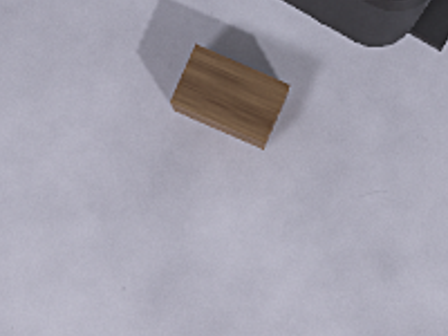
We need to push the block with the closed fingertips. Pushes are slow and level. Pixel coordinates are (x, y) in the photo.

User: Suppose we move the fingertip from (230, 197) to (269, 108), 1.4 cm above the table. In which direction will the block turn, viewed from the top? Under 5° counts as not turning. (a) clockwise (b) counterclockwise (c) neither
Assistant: b

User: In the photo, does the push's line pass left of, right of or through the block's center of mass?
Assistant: Right of it

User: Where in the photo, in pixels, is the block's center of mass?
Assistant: (230, 98)

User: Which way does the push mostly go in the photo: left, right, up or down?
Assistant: up
